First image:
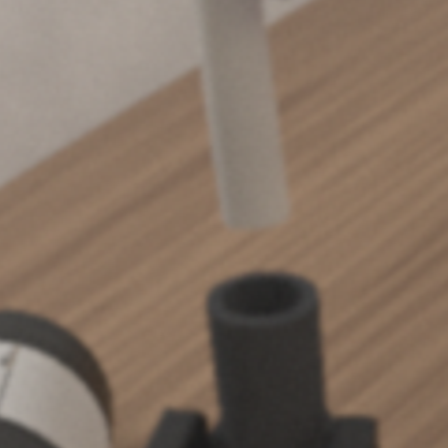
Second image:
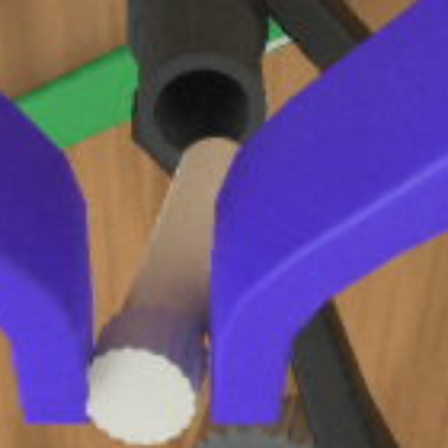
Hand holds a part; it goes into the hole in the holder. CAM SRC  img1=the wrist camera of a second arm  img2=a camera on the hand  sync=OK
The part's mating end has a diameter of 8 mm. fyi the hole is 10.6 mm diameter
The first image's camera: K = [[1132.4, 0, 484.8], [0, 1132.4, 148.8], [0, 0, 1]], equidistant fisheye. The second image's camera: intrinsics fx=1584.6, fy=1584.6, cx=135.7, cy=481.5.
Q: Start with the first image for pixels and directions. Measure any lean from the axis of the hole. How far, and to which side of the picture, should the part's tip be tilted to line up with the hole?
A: 4° to the left
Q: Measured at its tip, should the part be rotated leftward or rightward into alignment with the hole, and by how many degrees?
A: Leftward, 4°
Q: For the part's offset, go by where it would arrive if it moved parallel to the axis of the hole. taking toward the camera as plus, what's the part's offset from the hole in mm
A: +1.6 mm
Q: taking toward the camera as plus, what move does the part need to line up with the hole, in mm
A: -1.6 mm
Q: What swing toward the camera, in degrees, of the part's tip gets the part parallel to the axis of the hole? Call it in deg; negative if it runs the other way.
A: -11
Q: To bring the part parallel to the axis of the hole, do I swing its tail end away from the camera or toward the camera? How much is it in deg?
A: Toward, 11°
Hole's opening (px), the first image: (262, 296)
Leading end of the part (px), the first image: (257, 221)
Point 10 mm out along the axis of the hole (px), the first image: (255, 222)
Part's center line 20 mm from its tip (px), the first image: (234, 53)
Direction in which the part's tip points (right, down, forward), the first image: [0.10, 0.98, 0.19]
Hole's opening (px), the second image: (202, 113)
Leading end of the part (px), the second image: (218, 169)
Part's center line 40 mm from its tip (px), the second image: (141, 384)
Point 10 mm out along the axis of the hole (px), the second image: (204, 159)
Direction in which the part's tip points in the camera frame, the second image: [0.20, -0.61, 0.76]
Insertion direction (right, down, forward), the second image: [0.00, -0.66, 0.75]
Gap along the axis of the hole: 10.8 mm
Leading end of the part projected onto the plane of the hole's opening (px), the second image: (214, 118)
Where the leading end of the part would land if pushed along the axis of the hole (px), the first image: (264, 302)
